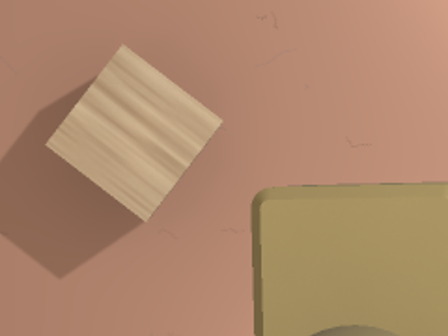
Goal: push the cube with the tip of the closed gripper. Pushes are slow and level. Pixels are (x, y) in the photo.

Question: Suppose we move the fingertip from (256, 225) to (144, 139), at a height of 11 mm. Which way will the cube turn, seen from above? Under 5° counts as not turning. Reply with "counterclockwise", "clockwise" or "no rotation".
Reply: no rotation
